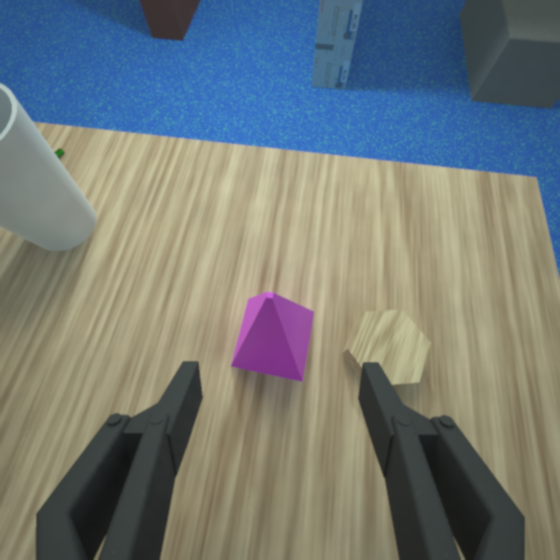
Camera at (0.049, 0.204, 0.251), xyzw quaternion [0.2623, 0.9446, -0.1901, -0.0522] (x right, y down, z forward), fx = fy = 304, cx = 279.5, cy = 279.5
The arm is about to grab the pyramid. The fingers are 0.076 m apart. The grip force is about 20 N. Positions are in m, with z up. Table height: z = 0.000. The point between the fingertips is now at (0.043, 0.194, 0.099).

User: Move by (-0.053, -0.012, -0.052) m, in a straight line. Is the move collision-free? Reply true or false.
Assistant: false
